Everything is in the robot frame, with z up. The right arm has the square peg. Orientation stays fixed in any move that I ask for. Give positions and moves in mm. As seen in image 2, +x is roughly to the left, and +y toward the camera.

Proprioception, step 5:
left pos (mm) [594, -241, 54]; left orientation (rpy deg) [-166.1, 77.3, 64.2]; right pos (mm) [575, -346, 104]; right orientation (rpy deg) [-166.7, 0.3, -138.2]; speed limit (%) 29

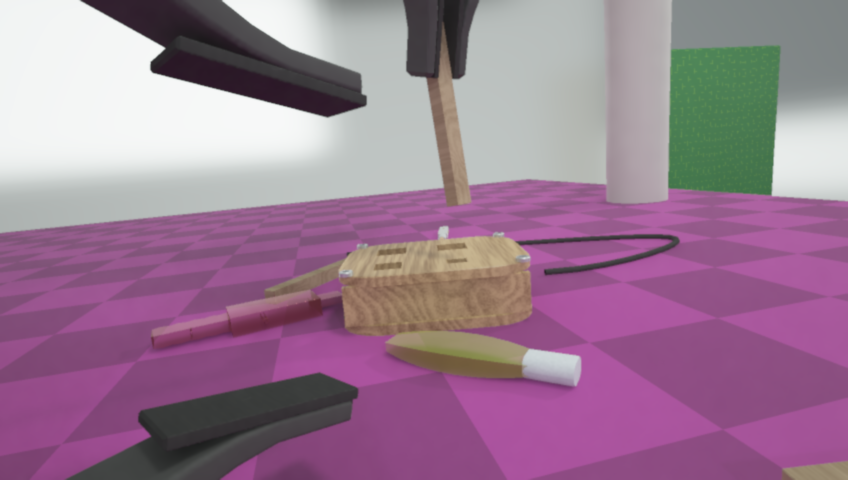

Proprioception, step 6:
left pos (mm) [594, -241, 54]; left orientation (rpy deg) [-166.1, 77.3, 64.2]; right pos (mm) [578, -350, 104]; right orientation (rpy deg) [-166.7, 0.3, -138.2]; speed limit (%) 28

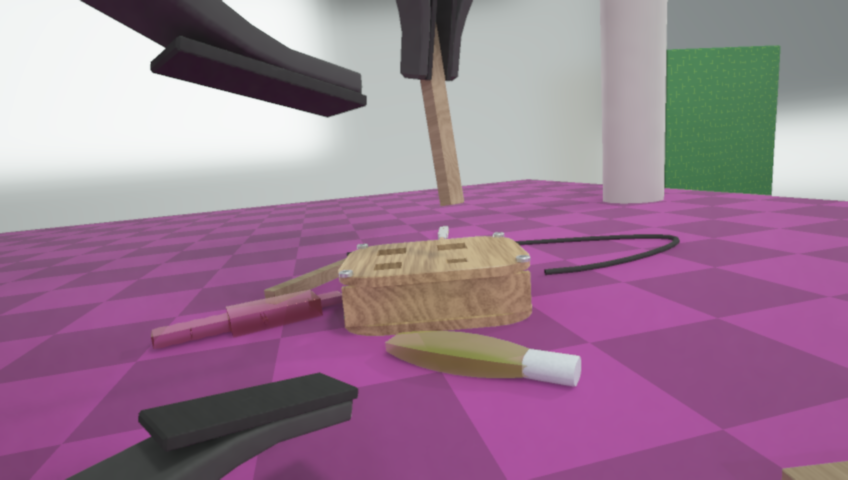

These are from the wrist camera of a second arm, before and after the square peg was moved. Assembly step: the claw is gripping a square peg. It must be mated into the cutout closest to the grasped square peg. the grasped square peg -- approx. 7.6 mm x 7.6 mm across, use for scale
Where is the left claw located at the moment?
[594, -241, 54]
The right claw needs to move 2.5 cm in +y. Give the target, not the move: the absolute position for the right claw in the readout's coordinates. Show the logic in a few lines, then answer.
Now at [578, -350, 104]
Move by [0, 25, 0]
x: 578 + 0 = 578
y: -350 + 25 = -325
z: 104 + 0 = 104
So: [578, -325, 104]
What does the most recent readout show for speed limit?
28%
